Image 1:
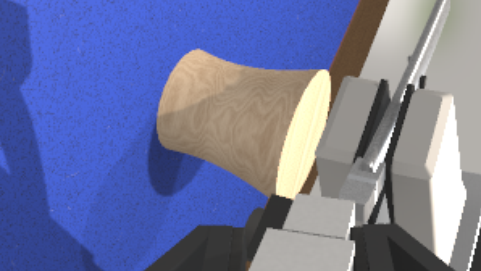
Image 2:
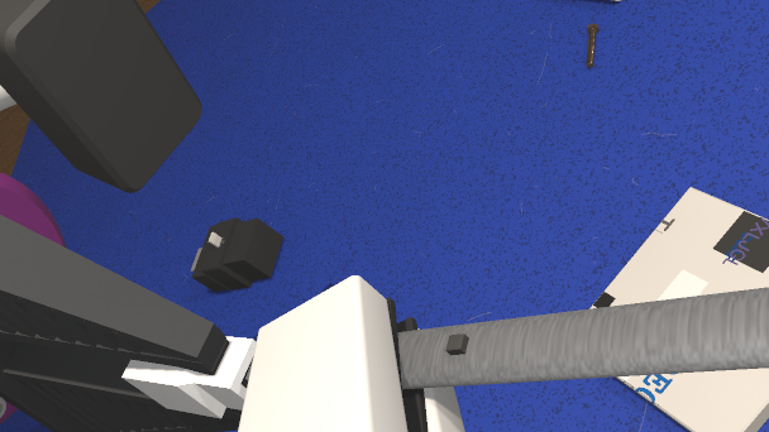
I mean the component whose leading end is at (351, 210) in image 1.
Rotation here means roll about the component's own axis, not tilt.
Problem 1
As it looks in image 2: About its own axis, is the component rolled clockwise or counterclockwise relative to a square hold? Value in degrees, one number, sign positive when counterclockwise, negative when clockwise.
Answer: 0
